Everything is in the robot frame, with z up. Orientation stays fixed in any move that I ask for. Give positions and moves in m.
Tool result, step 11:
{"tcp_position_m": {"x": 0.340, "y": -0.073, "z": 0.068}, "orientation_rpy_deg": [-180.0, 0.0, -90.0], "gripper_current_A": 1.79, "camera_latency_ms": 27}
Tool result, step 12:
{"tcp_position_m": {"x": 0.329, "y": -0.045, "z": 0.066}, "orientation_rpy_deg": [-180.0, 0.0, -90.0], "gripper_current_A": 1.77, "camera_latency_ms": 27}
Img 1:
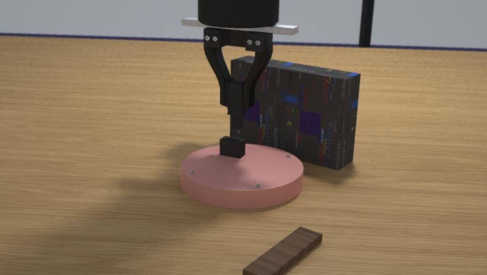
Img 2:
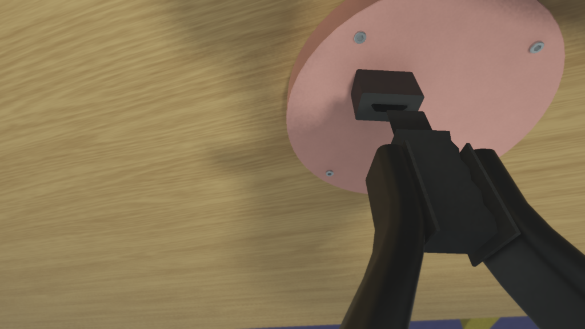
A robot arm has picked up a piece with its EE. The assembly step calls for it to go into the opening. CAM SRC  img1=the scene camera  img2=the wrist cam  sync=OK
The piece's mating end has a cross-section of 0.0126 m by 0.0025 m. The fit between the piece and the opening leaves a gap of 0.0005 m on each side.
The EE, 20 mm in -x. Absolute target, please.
{"x": 0.309, "y": -0.045, "z": 0.066}
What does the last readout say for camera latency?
27 ms
